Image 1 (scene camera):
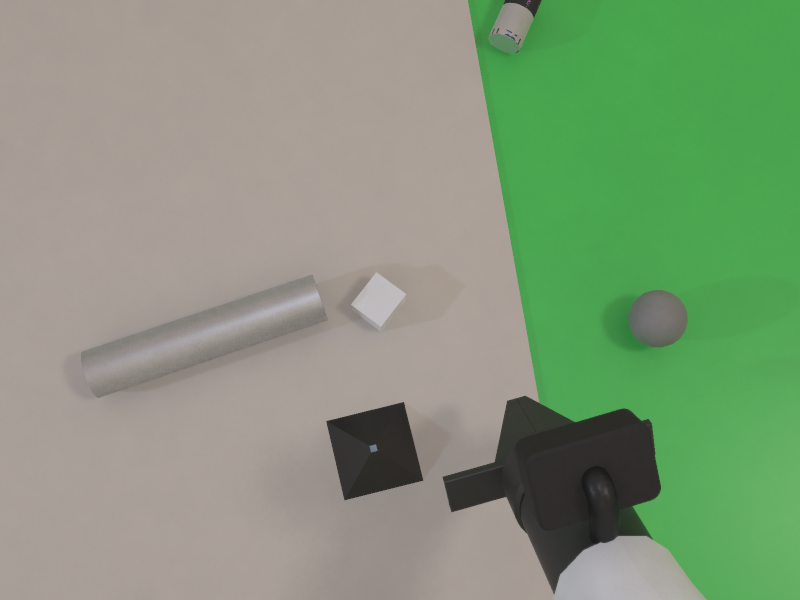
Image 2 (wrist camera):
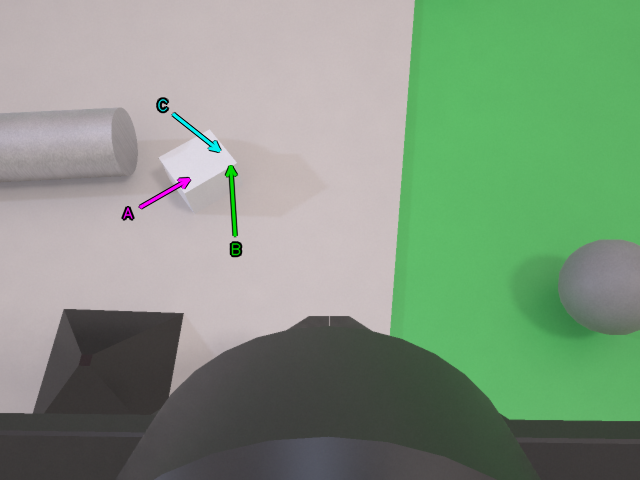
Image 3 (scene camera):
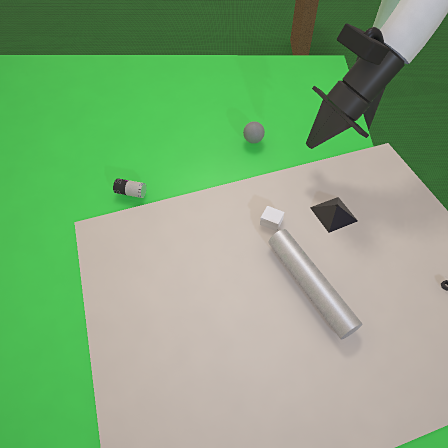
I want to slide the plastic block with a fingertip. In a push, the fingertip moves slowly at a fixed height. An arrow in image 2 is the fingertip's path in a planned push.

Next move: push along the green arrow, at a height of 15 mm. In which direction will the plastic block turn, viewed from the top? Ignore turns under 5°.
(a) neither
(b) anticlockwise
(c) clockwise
b

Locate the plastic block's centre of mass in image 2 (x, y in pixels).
[202, 171]
